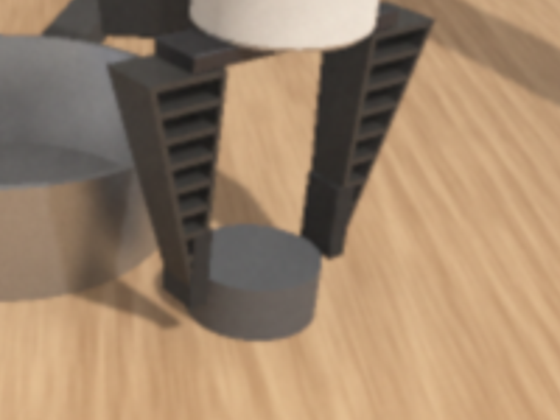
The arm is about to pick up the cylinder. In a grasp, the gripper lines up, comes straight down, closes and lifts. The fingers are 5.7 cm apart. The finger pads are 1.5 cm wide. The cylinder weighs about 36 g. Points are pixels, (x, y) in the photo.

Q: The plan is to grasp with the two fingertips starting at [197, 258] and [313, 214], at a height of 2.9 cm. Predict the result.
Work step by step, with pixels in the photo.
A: Way in: clear.
Between the pads: nothing. They close 0.8 cm short of it.
Answer: The fingers miss it, and close on air.
